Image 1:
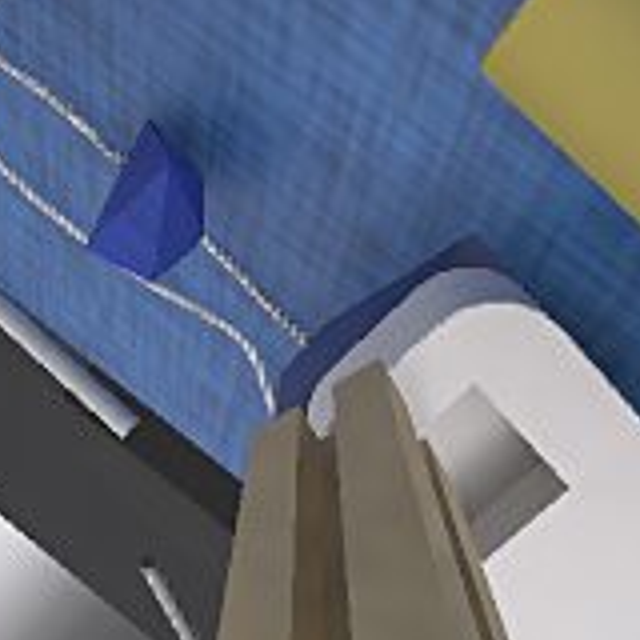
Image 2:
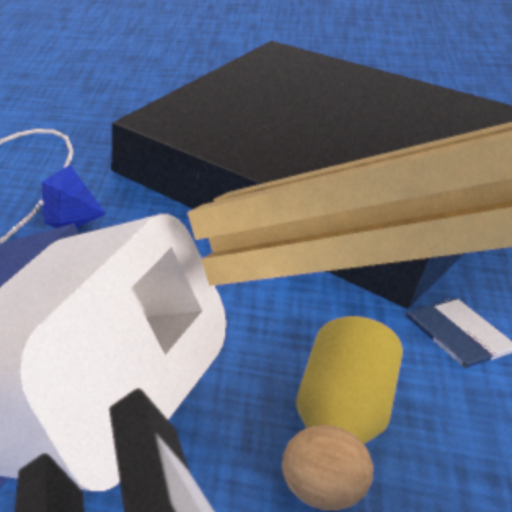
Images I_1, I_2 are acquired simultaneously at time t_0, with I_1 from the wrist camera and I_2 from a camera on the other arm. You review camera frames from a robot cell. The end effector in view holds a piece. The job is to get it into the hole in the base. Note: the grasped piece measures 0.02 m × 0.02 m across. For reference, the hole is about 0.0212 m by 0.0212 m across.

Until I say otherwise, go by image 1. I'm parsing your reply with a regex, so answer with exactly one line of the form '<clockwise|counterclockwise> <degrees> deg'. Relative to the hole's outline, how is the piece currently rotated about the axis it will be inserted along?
clockwise 13 deg
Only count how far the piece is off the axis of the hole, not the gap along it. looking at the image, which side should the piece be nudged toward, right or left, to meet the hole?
right
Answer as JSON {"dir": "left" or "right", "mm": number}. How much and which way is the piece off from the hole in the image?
{"dir": "left", "mm": 17.1}
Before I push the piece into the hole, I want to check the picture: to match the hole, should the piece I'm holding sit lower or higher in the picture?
lower
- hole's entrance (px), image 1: (467, 485)
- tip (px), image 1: (352, 457)
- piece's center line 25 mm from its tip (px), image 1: (358, 506)
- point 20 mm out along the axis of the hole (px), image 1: (481, 525)
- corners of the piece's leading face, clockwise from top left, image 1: (252, 432), (379, 357), (451, 481), (326, 552)
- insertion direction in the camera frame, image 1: [0.04, -0.36, 0.93]
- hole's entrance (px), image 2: (168, 300)
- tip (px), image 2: (218, 238)
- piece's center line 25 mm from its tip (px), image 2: (308, 220)
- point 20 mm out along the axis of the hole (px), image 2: (233, 292)
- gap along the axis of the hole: 10.5 mm
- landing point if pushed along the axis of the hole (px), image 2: (186, 244)
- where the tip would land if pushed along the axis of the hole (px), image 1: (350, 439)
